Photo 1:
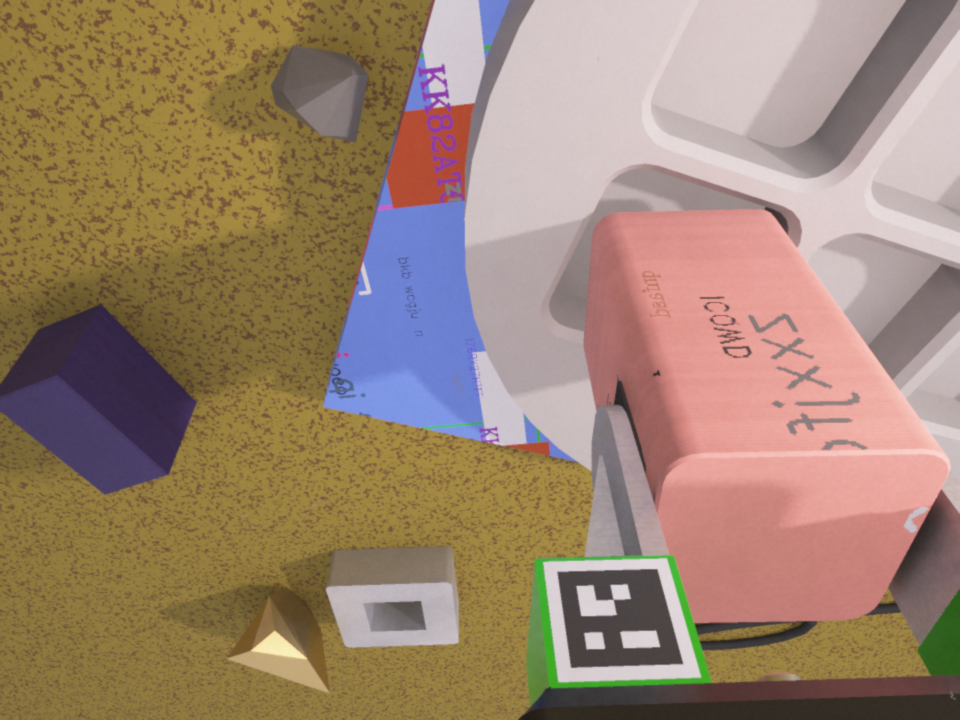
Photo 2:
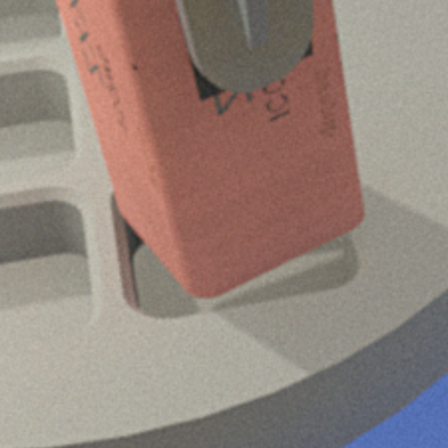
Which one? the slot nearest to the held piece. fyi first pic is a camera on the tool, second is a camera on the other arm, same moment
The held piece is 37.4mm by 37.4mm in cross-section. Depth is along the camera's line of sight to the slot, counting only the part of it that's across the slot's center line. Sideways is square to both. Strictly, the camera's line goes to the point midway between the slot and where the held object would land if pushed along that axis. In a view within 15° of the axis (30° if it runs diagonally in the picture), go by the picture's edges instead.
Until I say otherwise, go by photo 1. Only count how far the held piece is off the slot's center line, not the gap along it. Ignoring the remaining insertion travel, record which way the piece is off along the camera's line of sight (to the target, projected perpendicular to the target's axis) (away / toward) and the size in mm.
Away, 2.7 mm
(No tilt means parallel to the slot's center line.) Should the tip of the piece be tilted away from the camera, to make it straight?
No
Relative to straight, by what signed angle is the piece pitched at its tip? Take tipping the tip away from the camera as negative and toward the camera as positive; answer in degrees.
-4°
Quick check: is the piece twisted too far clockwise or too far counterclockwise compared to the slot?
counterclockwise
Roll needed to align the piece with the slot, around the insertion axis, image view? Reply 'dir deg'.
cw 20
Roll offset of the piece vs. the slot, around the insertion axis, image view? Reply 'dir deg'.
ccw 20
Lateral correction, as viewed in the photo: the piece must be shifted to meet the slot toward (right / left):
Left
